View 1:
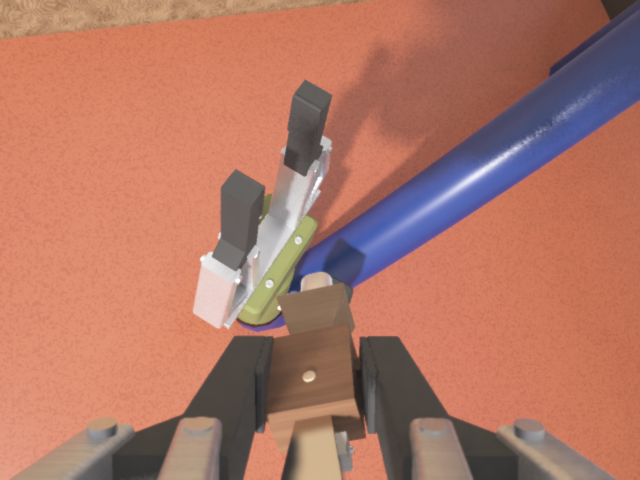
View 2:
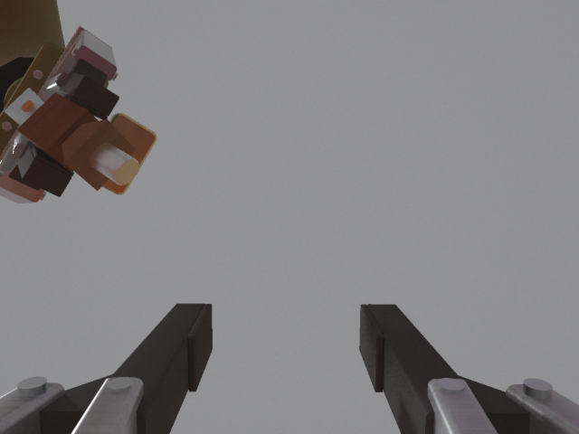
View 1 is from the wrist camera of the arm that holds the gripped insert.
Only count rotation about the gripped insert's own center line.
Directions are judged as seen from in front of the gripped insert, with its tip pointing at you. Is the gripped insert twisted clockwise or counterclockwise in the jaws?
clockwise
